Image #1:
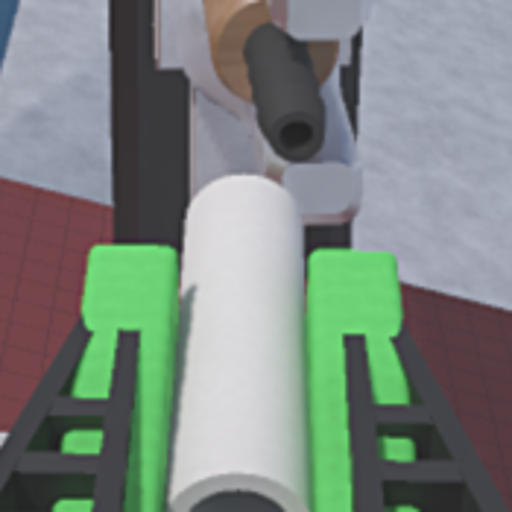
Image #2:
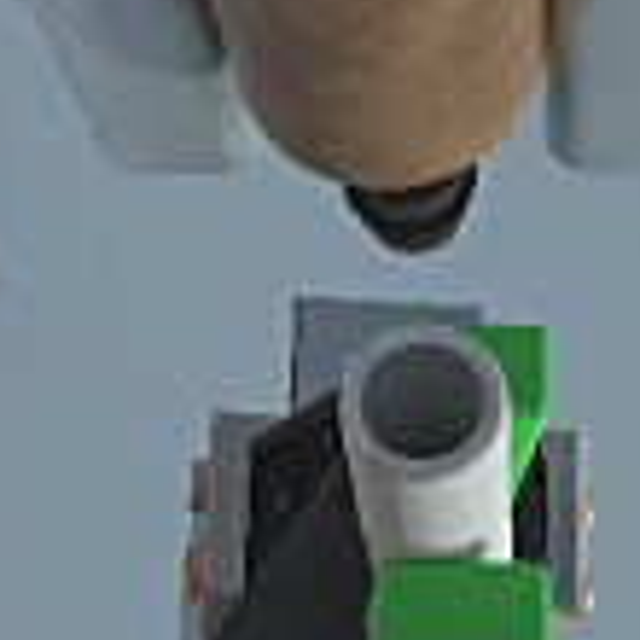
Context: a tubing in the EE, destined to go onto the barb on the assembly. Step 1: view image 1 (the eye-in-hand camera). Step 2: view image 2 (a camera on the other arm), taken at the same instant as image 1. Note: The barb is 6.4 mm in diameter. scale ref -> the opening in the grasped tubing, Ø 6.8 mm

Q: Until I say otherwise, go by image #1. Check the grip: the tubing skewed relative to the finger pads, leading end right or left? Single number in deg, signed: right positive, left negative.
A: 0.0
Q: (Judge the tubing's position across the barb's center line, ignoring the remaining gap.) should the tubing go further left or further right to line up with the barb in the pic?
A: further right
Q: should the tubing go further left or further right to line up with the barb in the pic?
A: further right
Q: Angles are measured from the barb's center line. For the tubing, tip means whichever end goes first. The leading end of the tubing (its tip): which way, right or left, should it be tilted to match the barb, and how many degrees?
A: Left, 5.4°
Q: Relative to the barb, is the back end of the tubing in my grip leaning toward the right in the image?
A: No
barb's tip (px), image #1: (296, 137)
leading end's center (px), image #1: (244, 223)
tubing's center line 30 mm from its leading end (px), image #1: (239, 466)
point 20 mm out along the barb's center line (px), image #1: (326, 256)
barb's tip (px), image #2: (414, 206)
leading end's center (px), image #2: (422, 400)
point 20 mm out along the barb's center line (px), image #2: (433, 328)
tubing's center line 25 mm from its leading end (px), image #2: (439, 538)
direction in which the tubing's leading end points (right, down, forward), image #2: [0.01, -0.43, -0.90]
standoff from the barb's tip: 14.3 mm
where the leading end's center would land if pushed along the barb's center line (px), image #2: (406, 320)
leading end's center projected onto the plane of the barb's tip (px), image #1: (230, 141)
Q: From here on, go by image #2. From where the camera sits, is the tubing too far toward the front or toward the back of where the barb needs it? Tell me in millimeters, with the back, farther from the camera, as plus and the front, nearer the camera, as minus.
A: -5.7 mm
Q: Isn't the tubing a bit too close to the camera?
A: Yes
